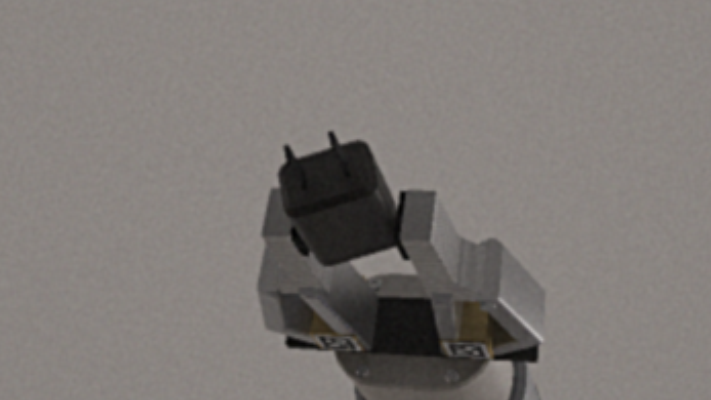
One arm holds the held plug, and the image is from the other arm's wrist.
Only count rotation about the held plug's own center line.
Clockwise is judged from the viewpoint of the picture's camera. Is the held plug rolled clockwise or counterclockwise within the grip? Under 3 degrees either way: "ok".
counterclockwise
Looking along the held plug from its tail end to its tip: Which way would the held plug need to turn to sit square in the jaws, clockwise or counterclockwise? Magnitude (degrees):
20 degrees counterclockwise
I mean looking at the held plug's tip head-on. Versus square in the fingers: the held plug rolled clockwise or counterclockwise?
counterclockwise
